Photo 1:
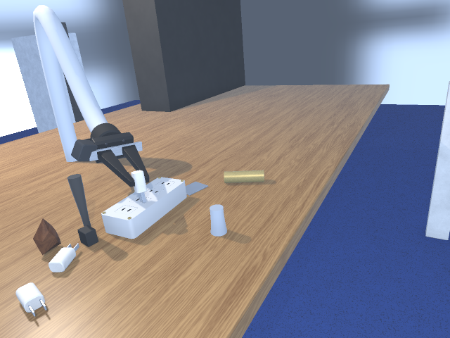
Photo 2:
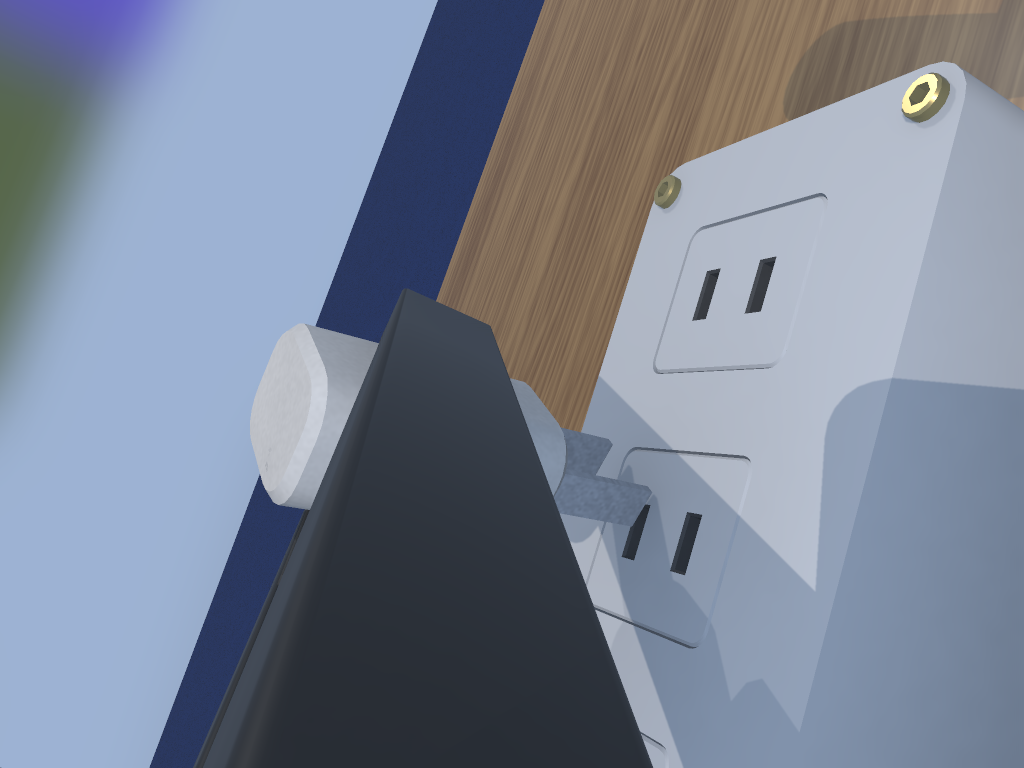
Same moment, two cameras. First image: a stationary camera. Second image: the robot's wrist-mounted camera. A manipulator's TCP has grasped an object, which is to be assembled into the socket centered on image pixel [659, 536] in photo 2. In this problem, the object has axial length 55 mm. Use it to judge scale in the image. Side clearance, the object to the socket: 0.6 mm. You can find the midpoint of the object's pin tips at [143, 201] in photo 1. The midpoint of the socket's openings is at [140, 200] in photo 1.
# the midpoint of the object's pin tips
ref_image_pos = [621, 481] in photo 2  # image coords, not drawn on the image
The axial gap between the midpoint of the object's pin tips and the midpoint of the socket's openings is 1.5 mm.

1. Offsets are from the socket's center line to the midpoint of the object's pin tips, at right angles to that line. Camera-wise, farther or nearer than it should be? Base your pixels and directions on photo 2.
Farther
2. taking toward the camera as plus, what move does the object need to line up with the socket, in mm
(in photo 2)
+12.2 mm
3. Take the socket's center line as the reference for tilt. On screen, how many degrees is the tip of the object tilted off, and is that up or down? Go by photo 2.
7°, up
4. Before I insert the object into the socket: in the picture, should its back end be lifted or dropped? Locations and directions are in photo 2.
Lifted
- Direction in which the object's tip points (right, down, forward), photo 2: [0.83, 0.22, 0.51]
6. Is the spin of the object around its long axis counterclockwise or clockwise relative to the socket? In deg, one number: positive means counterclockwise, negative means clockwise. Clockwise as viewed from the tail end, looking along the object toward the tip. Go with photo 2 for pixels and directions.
-29
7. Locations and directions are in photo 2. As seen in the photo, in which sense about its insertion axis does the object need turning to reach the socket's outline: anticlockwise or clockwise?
anticlockwise
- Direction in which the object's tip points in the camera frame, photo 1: [0.15, 0.97, 0.19]
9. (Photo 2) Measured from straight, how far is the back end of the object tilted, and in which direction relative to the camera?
9°, toward the camera
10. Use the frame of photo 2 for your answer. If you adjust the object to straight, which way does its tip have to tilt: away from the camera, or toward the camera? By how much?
Toward the camera, 9 degrees
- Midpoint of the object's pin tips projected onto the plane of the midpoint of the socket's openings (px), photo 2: [630, 484]
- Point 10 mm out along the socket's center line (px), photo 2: [601, 516]
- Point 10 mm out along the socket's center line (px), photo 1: [139, 195]
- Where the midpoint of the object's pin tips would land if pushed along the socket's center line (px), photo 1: [143, 202]
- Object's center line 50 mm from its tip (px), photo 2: [315, 416]
